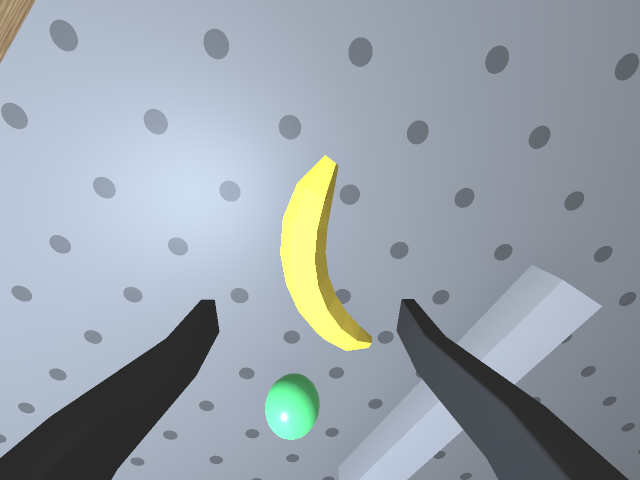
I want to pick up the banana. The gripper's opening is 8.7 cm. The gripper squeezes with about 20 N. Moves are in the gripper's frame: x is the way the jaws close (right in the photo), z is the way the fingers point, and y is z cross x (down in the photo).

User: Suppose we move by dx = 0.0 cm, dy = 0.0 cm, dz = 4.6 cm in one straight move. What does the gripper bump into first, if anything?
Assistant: Nothing
